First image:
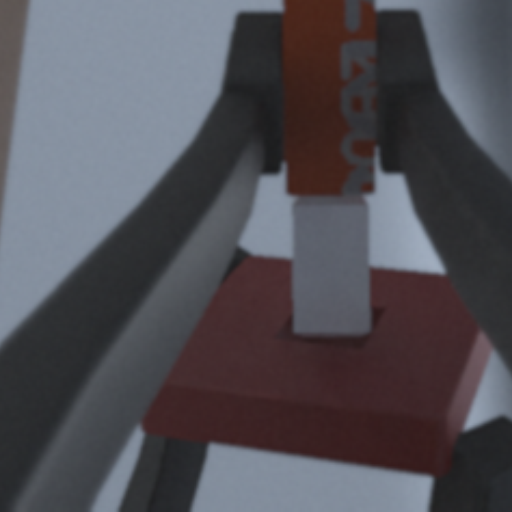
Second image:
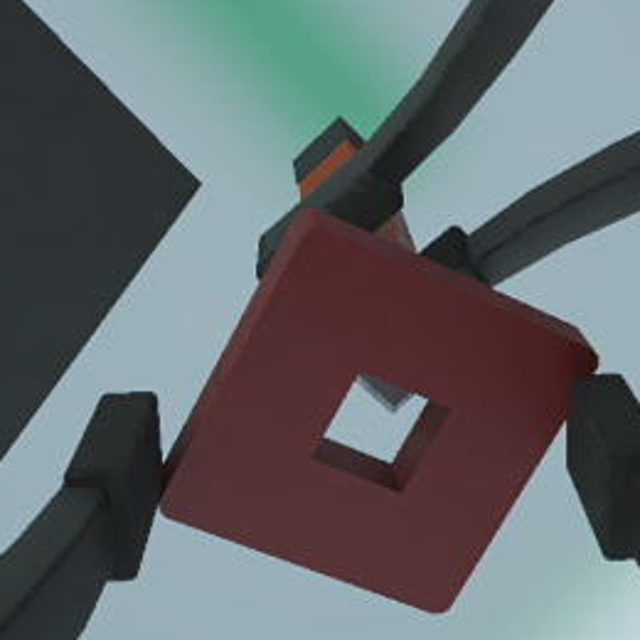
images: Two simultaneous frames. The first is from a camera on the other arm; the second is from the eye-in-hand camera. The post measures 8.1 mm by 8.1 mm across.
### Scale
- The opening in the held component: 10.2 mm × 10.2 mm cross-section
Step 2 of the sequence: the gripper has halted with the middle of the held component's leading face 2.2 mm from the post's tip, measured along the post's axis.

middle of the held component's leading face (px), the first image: (331, 323)
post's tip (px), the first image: (331, 322)
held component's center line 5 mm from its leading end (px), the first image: (332, 366)
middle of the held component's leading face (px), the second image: (371, 405)
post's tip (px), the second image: (396, 370)
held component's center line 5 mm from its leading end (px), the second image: (379, 429)
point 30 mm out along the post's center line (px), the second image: (443, 543)
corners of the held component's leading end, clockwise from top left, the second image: (301, 200), (587, 330), (432, 584), (152, 481)
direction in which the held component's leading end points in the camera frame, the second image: [-0.16, -0.34, 0.93]
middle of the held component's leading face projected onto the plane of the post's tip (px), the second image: (369, 394)
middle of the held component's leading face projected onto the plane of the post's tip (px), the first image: (331, 304)
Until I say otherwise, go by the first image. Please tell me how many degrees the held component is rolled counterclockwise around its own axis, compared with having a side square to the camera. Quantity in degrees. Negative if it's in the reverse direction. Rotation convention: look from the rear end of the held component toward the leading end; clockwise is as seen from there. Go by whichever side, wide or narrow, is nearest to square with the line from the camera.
+18
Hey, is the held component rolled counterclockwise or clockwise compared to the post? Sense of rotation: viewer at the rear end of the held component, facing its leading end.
counterclockwise
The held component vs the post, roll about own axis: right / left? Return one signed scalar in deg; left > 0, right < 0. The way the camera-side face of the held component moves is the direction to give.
+18
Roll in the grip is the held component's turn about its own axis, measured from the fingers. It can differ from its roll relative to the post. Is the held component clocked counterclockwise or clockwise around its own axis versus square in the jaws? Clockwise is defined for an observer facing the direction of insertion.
clockwise
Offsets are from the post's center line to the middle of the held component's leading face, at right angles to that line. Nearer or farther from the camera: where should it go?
nearer
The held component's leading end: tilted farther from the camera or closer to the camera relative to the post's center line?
farther
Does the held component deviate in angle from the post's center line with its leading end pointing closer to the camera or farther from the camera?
farther
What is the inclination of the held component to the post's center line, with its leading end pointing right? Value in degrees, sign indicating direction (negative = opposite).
-1
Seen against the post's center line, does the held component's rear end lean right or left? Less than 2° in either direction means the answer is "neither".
neither
